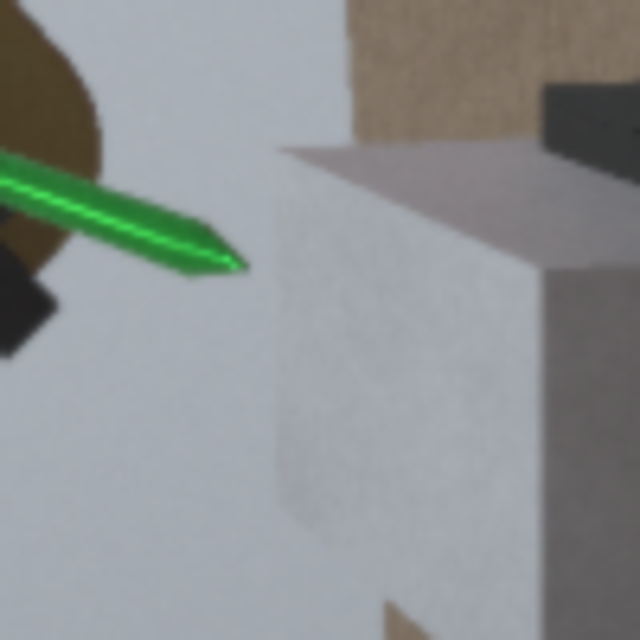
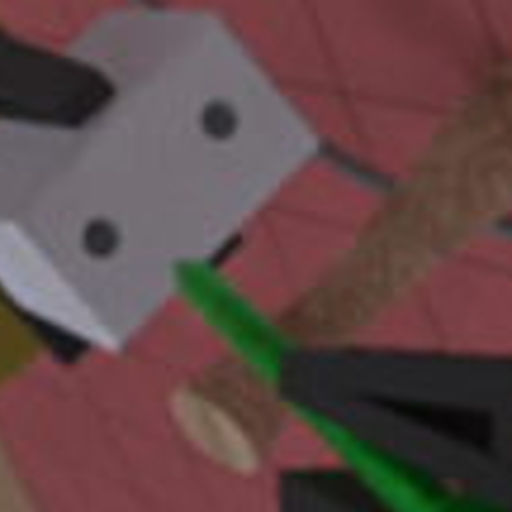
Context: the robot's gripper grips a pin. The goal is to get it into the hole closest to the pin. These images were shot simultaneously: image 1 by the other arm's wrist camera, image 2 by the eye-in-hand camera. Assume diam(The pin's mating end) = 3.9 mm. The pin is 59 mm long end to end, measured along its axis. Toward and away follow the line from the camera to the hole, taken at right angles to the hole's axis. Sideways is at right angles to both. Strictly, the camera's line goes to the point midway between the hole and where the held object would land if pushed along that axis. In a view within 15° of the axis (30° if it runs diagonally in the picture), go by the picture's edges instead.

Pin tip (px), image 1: (245, 267)
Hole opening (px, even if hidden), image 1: (385, 330)
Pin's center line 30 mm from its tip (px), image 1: (20, 183)
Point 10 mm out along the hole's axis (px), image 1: (310, 286)
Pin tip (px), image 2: (176, 261)
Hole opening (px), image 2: (101, 238)
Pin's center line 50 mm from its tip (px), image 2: (412, 491)
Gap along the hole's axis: 19.3 mm
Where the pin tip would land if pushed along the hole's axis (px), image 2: (92, 233)
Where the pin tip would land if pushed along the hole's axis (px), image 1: (380, 350)
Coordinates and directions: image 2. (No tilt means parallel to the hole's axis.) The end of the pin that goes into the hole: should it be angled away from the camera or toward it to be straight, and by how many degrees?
Toward the camera, 6°
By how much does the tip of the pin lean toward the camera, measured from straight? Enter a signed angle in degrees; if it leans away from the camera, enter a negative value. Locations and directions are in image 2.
-6°
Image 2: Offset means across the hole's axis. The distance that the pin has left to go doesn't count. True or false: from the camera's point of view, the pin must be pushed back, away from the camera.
True
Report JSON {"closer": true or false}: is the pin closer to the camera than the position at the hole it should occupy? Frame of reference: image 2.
{"closer": true}
